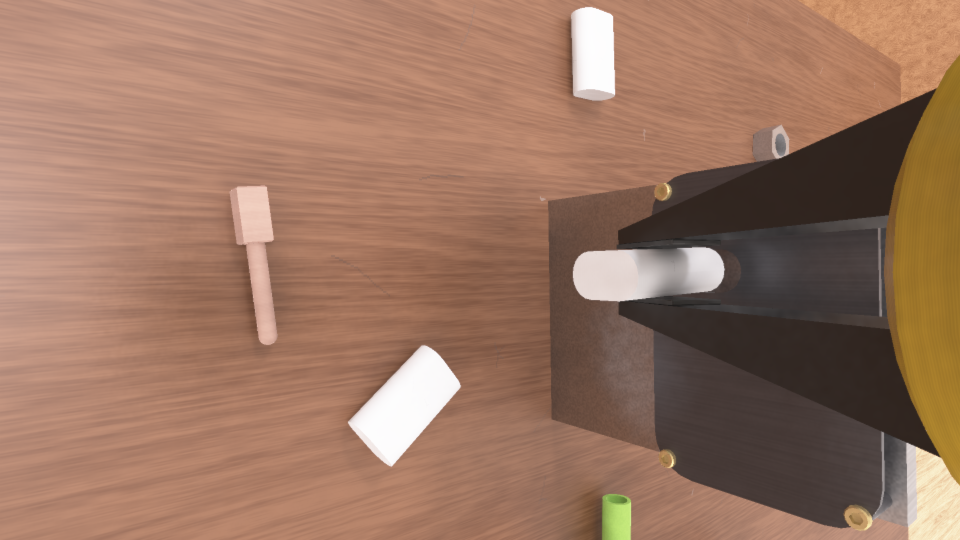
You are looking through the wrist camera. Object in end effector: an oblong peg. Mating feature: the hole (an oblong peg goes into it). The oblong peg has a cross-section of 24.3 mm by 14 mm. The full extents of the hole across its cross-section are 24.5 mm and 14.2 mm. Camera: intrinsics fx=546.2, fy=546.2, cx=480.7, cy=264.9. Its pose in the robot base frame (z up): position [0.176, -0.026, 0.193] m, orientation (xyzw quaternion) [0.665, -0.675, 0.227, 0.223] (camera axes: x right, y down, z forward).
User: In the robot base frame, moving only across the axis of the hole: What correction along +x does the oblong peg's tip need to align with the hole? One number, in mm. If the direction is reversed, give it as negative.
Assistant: -0.7

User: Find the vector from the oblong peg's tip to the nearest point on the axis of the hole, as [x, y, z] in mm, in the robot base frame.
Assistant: [-0.7, 0.0, -0.7]

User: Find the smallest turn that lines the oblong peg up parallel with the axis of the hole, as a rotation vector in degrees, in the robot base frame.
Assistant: [2, 0, -2]

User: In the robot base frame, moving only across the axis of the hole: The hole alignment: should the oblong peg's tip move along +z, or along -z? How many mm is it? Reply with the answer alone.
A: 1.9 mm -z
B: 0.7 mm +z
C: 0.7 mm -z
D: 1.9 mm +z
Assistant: C

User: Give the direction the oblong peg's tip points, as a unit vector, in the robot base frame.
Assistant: [0.03, -1.00, 0.04]

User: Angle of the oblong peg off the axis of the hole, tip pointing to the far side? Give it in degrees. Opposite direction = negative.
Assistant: -2

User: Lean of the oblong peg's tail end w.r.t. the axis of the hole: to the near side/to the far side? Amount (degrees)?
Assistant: Far side, 2 degrees

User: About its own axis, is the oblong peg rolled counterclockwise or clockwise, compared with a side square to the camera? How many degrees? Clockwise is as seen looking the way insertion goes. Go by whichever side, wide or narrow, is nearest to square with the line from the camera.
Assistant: Clockwise, 3 degrees

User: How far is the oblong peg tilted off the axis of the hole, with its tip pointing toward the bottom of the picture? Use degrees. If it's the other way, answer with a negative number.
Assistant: -1

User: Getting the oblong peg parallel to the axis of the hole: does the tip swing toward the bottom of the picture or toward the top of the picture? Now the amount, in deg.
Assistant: Down, 1 degree

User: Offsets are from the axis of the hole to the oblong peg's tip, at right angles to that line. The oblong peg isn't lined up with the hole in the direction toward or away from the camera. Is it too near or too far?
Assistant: Too near

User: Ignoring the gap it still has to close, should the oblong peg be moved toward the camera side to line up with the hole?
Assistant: No

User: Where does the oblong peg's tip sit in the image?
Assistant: [689, 269]

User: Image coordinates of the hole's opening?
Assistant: [705, 271]

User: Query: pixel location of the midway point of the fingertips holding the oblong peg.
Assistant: [637, 272]

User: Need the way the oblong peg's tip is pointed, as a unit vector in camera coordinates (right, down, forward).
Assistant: [0.82, -0.04, 0.57]

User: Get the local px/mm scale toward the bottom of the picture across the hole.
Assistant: 3.0

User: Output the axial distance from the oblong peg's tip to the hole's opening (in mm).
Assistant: 10.6 mm

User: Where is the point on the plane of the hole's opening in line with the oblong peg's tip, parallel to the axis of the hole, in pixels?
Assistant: [707, 269]

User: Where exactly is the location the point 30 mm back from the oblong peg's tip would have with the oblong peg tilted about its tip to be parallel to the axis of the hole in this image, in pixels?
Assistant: [630, 271]
